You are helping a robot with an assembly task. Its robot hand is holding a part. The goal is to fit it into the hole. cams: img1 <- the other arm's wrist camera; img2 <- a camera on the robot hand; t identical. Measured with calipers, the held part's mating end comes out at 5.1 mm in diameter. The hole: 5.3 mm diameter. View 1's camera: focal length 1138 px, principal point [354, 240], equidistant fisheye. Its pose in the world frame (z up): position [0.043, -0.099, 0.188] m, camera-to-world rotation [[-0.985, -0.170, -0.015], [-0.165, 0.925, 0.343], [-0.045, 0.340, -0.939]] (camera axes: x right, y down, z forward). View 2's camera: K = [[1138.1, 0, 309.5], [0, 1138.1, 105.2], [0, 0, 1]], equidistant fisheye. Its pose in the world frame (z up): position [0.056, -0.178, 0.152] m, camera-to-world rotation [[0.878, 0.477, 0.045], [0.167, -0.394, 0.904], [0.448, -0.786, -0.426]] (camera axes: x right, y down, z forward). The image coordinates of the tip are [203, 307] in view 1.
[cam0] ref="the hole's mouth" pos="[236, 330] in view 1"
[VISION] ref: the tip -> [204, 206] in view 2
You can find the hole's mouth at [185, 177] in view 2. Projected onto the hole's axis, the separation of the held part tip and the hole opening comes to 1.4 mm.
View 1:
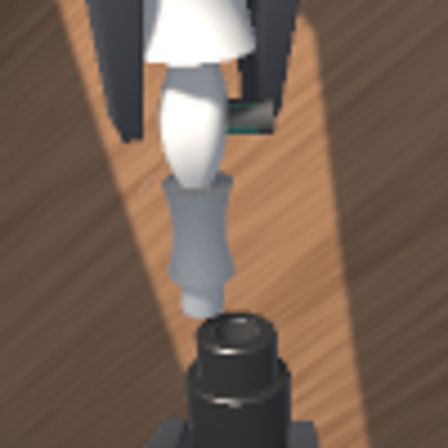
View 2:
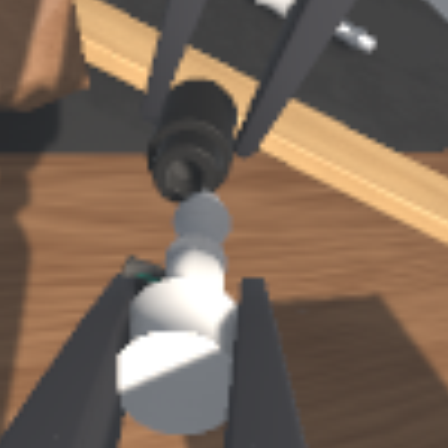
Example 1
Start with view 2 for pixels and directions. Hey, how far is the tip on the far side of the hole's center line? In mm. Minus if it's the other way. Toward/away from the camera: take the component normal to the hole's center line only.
3
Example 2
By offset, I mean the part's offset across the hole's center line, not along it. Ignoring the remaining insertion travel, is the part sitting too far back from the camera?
Yes.
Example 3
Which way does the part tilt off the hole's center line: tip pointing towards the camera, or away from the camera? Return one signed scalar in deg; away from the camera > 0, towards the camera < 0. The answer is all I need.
0
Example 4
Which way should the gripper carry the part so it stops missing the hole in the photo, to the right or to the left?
It should carry it to the left.
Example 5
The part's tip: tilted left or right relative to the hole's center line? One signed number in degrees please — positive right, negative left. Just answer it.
0
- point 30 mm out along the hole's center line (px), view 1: [228, 85]
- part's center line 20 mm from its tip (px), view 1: [196, 150]
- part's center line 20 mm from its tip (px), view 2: [193, 277]
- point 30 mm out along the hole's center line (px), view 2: [163, 284]
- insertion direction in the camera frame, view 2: [-0.01, -0.36, 0.93]
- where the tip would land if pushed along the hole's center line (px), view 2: [205, 202]
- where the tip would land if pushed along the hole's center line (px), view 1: [203, 318]
